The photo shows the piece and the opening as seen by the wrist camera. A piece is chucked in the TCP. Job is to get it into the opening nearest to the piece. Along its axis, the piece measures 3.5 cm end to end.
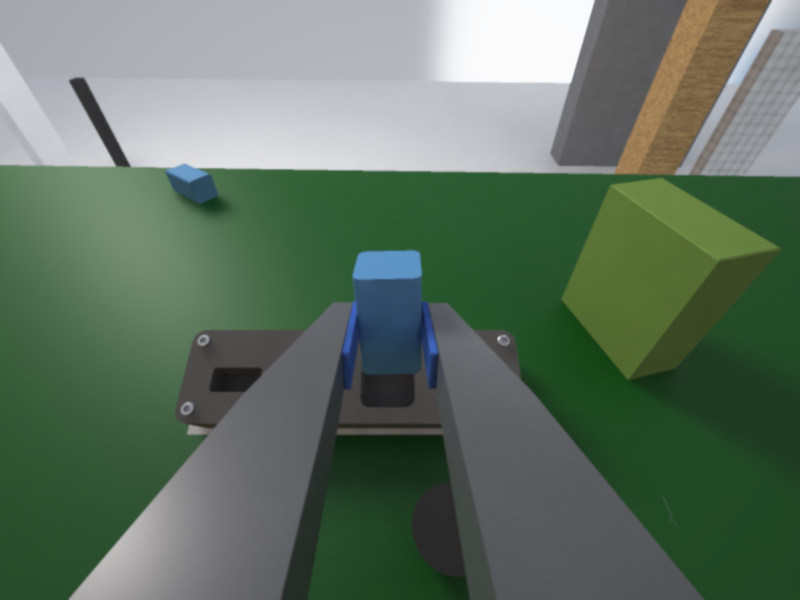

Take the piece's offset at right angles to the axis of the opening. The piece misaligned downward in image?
No
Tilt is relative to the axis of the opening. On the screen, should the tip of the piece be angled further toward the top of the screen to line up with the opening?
Yes
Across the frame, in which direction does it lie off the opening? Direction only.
right
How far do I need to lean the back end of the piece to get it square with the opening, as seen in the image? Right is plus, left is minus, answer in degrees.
2°
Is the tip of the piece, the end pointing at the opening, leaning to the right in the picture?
Yes
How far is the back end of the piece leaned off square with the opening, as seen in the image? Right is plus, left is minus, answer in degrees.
-2°
